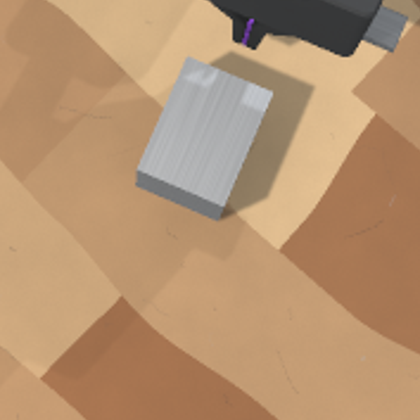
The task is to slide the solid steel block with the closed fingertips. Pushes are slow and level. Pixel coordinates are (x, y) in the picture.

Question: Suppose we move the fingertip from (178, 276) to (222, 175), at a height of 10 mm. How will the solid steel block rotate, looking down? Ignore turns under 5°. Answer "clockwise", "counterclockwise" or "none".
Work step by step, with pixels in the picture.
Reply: In the picture, it goes mostly up.
The center of mass is at (202, 140). Projected to the push's height, it's at (201, 144).
The push's line passes right of the center of mass.
Pushing up, right of the center of mass, turns it counterclockwise.
Answer: counterclockwise
